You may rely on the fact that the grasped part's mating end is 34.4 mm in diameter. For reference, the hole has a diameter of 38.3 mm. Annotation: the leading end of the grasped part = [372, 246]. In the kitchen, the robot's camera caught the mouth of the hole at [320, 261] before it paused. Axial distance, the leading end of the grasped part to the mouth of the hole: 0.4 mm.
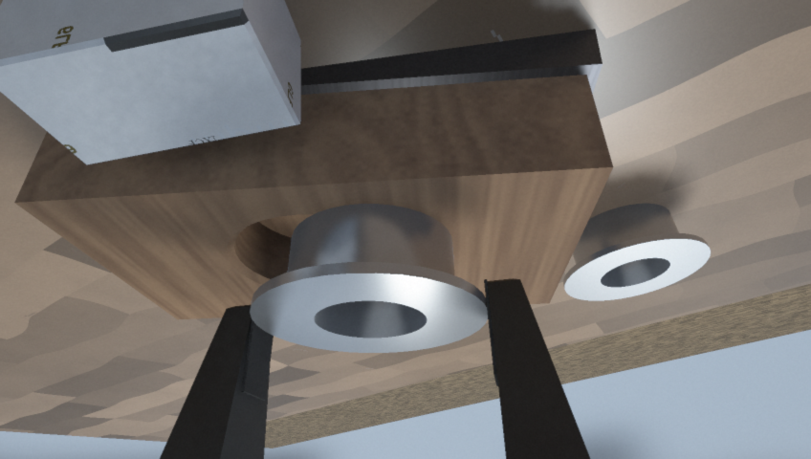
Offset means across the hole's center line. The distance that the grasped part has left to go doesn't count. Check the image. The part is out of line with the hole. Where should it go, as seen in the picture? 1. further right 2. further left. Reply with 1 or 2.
2
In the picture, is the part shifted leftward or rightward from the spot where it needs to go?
It's shifted rightward.
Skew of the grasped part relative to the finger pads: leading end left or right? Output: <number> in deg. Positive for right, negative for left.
0.5
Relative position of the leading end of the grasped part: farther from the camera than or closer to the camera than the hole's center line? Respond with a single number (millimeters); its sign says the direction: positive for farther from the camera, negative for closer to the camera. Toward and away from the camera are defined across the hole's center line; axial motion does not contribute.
-9.6
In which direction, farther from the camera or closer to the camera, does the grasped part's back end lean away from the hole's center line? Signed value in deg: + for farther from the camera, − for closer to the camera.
0.9
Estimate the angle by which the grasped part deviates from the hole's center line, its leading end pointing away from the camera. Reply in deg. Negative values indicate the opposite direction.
-0.9
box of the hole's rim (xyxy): [233, 218, 403, 294]
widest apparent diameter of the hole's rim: 170 px
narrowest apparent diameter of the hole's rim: 75 px
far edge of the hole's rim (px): [321, 294]
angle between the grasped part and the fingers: 0.9°
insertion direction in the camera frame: [-0.02, -0.86, 0.50]
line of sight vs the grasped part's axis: 62.6°
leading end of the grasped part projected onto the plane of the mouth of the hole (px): [372, 244]
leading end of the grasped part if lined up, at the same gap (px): [320, 263]
